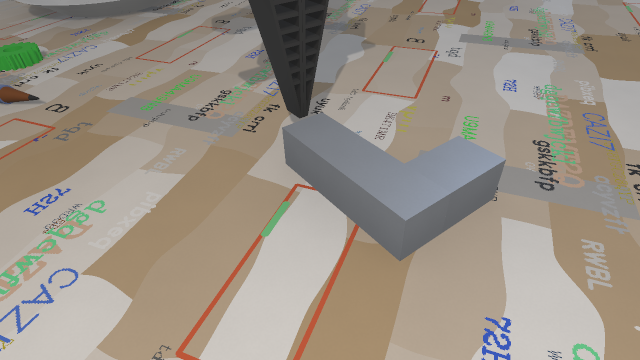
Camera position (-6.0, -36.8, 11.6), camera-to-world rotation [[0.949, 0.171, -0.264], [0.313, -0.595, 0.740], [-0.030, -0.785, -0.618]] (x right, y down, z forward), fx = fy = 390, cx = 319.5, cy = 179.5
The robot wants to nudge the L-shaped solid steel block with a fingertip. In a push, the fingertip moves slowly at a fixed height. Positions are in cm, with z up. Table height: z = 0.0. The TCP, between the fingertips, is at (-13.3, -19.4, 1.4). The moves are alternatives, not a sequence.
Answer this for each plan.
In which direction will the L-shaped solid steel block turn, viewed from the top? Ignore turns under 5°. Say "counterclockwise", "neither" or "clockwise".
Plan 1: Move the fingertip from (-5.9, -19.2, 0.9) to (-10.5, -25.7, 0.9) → counterclockwise
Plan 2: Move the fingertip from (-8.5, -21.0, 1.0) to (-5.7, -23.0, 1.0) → clockwise
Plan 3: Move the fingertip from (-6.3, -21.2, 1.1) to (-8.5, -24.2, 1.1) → neither
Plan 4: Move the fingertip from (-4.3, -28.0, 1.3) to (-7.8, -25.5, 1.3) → clockwise
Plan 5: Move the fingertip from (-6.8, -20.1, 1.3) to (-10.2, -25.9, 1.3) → counterclockwise
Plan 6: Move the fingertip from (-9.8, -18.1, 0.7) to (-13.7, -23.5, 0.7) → counterclockwise
